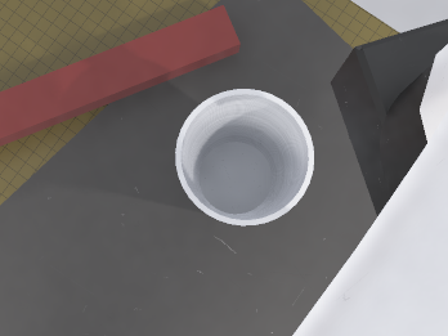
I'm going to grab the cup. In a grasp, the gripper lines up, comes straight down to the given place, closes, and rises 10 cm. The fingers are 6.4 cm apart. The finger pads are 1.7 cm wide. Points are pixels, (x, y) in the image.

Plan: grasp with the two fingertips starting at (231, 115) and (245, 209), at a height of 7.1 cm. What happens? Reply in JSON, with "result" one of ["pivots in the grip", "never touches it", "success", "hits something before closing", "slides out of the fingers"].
{"result": "hits something before closing"}
